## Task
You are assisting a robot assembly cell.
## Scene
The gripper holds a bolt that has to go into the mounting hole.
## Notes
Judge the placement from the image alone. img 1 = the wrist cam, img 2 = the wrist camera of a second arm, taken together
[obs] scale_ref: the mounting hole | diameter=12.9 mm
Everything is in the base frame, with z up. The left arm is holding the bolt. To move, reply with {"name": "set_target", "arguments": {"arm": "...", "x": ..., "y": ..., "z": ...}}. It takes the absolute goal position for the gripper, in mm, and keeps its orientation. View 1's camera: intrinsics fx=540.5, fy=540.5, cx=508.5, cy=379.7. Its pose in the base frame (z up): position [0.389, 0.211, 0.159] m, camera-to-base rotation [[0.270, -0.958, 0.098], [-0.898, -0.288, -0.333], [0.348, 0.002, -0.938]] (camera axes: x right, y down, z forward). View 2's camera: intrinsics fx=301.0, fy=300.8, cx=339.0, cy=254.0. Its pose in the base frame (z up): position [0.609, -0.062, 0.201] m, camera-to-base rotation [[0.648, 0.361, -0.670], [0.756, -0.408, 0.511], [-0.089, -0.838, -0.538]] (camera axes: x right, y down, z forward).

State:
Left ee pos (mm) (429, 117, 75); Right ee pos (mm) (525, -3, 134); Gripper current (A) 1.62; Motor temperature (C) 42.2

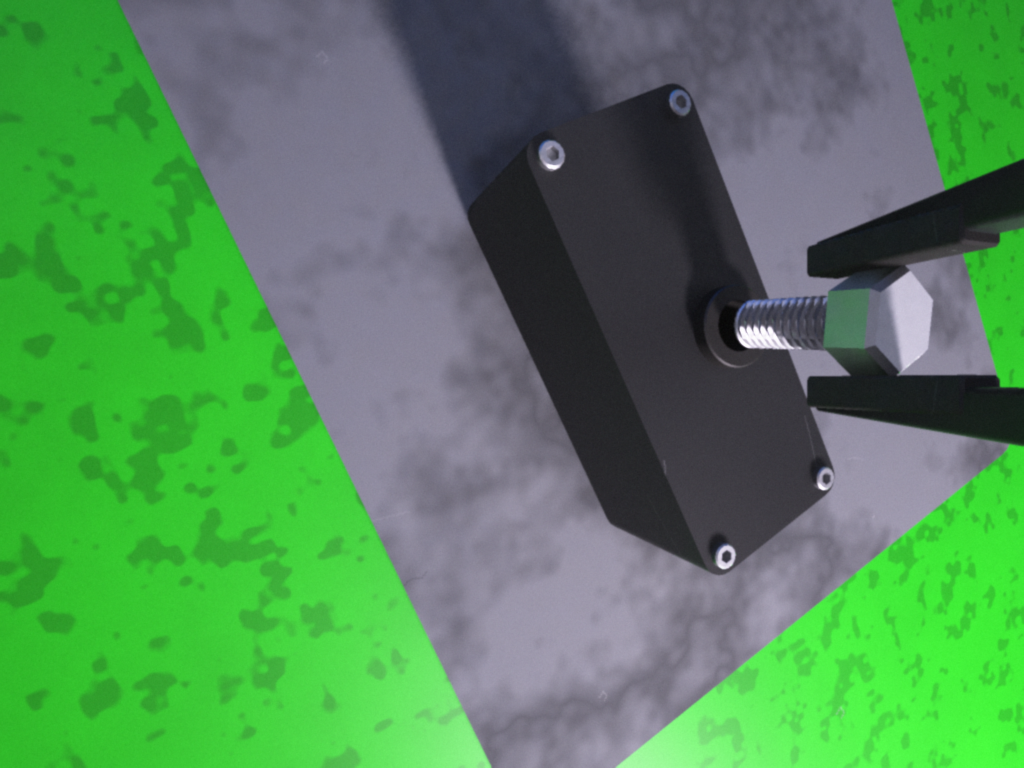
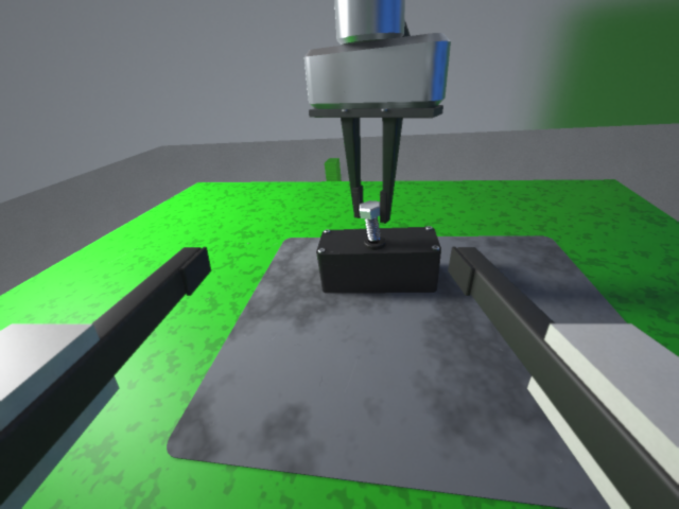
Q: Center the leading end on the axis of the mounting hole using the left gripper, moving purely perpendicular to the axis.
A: {"name": "set_target", "arguments": {"arm": "left", "x": 429, "y": 117, "z": 75}}
